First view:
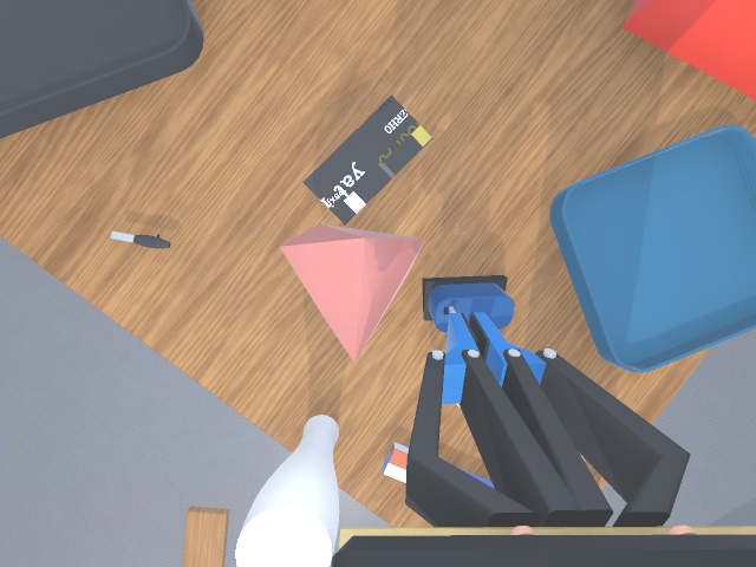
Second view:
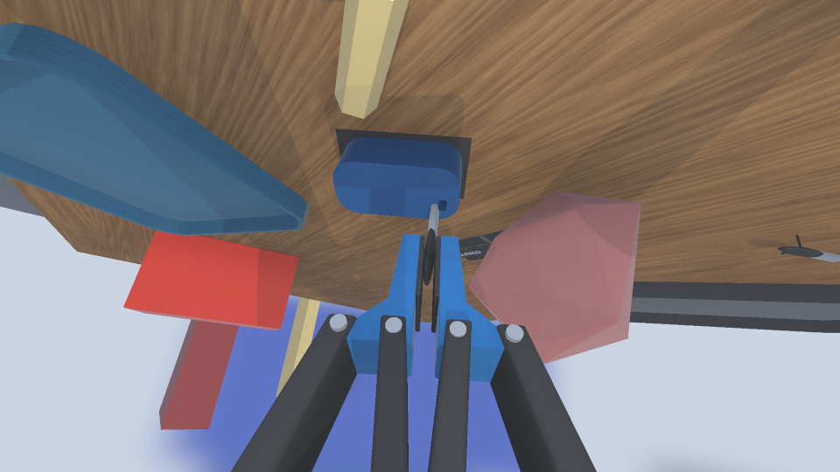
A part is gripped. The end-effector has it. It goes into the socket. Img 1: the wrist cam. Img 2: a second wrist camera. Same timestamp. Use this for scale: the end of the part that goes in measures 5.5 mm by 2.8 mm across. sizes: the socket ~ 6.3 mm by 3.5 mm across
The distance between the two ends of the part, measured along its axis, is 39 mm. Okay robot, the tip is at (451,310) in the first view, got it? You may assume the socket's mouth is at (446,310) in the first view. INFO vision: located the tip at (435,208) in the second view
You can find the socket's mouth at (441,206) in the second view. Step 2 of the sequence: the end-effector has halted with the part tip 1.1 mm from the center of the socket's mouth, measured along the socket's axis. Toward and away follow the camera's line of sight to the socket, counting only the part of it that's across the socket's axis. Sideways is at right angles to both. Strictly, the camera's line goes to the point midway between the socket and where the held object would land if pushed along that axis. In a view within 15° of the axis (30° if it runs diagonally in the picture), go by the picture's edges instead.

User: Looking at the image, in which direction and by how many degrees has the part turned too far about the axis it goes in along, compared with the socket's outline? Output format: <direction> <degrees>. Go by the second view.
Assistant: counterclockwise 13.8

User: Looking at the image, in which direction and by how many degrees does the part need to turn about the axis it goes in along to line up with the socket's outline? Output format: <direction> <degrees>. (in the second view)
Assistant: clockwise 13.8

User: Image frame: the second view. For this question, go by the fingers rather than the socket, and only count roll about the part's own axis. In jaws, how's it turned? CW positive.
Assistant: -13.9°

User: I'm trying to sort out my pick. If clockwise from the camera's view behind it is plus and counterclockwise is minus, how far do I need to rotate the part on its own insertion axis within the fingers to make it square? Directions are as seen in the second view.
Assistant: 13.9°

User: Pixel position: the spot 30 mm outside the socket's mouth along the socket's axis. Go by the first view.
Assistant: (461,337)

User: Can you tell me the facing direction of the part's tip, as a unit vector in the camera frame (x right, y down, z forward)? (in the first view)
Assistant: [-0.05, -0.41, 0.91]

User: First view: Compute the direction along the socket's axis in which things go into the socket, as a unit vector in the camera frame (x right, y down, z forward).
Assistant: [-0.05, -0.42, 0.90]

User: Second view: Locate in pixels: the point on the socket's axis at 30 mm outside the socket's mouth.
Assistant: (436,258)

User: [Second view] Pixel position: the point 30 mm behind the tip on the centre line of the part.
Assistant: (428,262)

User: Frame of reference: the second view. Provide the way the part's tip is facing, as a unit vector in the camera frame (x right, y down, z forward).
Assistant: [0.11, -0.71, 0.69]

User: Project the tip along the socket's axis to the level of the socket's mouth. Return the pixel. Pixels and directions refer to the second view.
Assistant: (435,207)

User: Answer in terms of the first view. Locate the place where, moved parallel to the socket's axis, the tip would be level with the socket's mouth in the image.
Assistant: (450,309)
